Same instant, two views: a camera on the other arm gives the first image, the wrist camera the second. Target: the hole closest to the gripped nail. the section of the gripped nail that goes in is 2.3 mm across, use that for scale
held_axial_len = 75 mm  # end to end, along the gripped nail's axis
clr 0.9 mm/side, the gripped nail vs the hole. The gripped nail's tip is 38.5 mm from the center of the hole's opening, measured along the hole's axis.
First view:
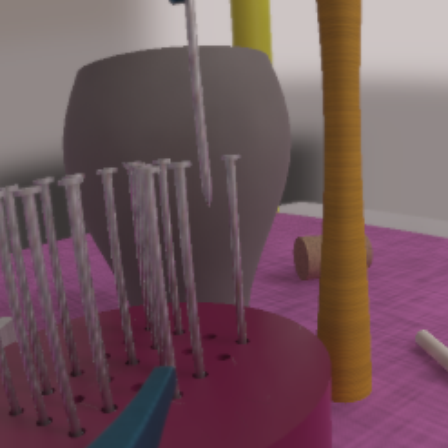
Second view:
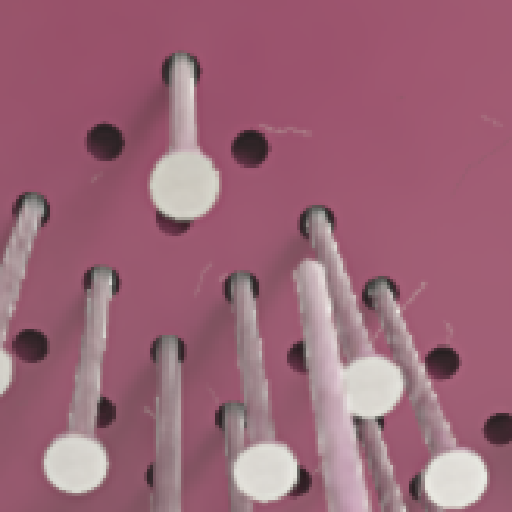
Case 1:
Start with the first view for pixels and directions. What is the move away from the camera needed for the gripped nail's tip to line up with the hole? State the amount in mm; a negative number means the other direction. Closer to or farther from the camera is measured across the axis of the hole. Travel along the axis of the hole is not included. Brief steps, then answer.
The first view: tip at [209, 206], hole at [222, 357]
The second view: tip at [306, 260], hole at [250, 148]
Let g be the gap along the axis, d the offset away from the first view's camera, and s the offset to the right in the first view
s ≈ -0.1 mm
In the first view it looks 33.9 mm out along the axis: 0.91 g + 0.41 d = 33.9
In the second view it looks 2.6 mm across the axis (right is positive): -0.89 d + 0.46 s = 2.6
Solving: g = 38.6 mm, d = -3.0 mm
So: 3.0
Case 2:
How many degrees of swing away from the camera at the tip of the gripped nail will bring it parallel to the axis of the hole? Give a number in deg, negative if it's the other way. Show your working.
If it were straight, the gripped nail would be seen about 82° from end-on
It's seen about 83° from end-on
Its tail end leans 83 - 82 = 1° away from the camera, so its tip points towards the camera
So: 1
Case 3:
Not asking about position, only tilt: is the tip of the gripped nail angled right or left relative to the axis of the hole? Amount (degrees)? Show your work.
Tip at [209, 206]
30 mm back along its center line: [195, 74]
If it were straight, that would be at [201, 74]
The difference has a component of 6.2 px left
At about 4.61 px/mm, that's 6.2 / 4.61 = 1.3 mm
Its tail end leans asin(1.3 / 30) = 2° that way, so its tip points right
So: Right, 2°
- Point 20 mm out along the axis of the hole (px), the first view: [215, 281]
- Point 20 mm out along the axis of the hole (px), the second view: [260, 195]
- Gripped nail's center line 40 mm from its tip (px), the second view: [343, 476]
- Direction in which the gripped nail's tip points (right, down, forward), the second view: [0.02, -0.47, 0.88]
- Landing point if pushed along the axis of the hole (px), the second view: [278, 157]
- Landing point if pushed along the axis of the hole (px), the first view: [222, 362]
